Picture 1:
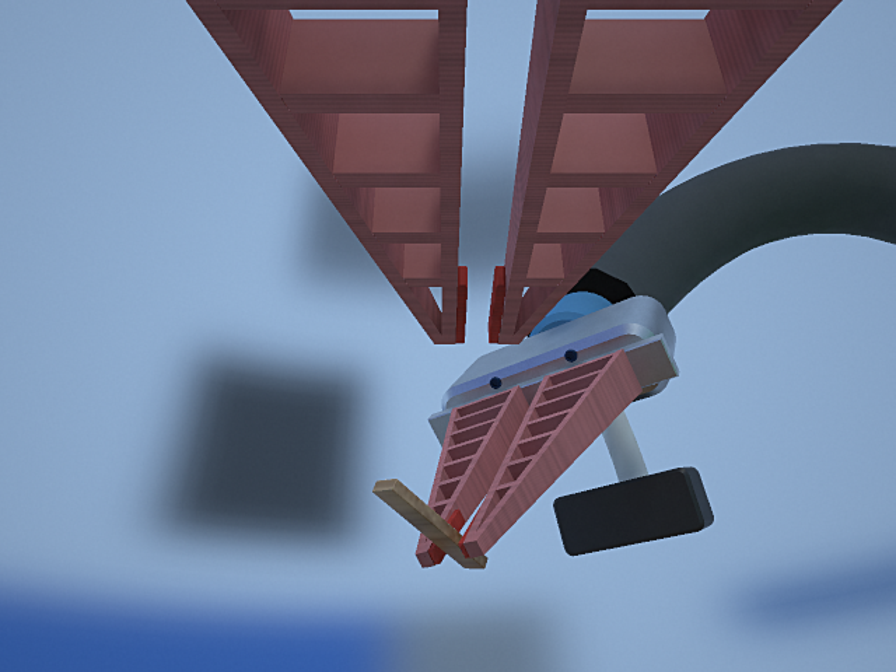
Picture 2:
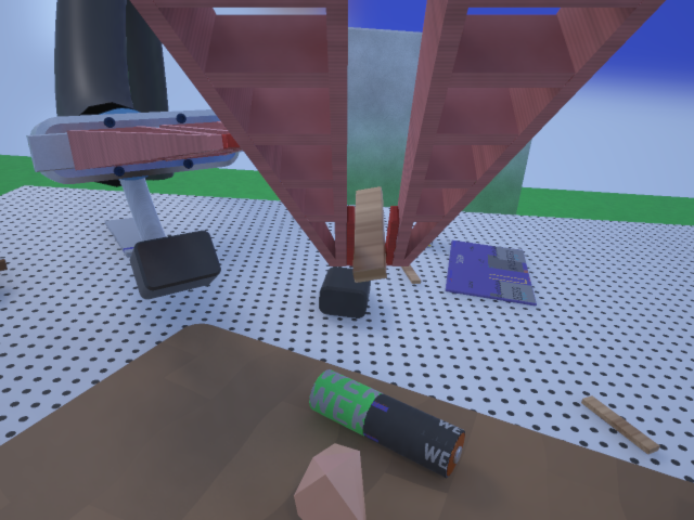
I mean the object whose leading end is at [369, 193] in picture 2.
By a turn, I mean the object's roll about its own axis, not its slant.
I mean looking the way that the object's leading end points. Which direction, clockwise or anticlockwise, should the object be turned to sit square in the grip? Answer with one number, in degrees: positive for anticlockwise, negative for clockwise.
-12
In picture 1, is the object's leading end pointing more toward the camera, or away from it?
toward
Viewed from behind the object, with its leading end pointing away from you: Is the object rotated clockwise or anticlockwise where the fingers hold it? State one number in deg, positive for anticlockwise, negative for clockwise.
12
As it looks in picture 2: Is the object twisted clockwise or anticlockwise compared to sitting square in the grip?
anticlockwise
